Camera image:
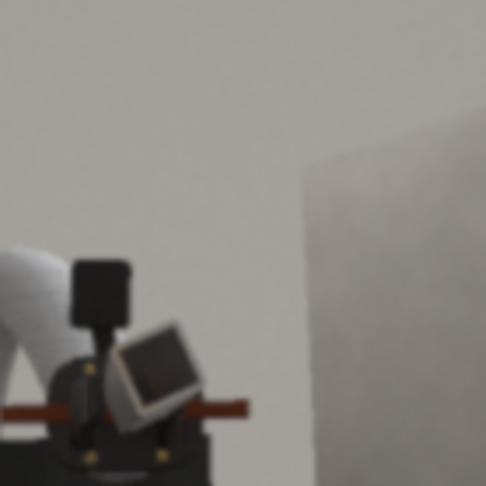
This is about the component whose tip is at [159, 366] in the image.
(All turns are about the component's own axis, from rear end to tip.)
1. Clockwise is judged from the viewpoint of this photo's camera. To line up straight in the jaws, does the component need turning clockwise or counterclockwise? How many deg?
clockwise, 23°
